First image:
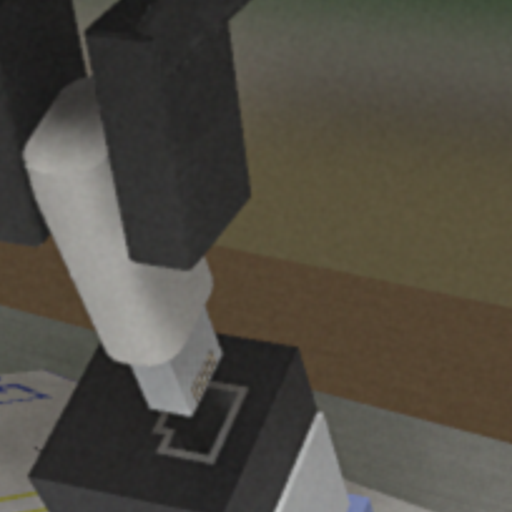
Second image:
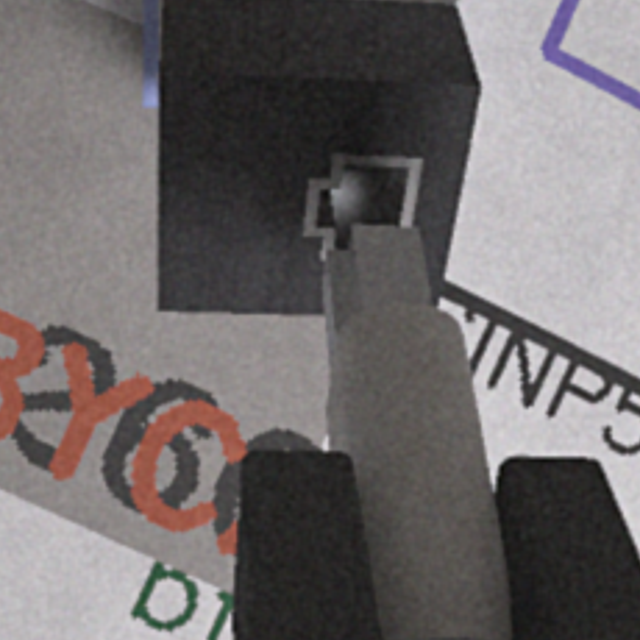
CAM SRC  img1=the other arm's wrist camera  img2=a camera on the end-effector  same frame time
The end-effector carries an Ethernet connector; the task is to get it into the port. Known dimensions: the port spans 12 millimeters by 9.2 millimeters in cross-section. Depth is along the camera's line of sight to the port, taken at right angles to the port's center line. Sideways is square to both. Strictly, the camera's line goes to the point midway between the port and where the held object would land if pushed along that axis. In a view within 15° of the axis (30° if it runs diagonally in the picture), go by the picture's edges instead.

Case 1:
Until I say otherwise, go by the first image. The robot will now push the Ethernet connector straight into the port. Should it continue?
Yes. It's lined up and straight, so guide it straight in.
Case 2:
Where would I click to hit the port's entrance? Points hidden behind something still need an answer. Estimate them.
(203, 420)
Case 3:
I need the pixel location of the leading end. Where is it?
(186, 381)
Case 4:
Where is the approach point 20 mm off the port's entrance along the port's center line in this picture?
(168, 335)
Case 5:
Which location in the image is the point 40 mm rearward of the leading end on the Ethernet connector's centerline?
(107, 183)
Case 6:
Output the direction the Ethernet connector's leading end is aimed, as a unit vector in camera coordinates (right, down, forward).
[0.13, 0.59, 0.80]
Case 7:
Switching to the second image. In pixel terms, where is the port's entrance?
(370, 210)
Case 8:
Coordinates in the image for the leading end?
(378, 268)
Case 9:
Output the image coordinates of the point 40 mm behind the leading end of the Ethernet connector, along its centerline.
(420, 593)
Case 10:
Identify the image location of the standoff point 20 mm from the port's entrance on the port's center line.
(388, 340)
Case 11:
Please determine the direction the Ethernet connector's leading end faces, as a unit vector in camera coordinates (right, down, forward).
[0.02, -0.75, 0.67]
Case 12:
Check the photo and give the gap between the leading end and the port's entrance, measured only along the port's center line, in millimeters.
9.4 mm
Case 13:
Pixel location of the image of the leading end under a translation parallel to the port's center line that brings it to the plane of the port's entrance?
(369, 210)
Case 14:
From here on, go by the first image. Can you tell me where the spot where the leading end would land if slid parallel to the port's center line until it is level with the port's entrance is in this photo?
(202, 420)
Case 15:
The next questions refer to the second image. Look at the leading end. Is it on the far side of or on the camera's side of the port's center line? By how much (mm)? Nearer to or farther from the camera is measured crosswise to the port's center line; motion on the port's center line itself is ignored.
0.0 mm
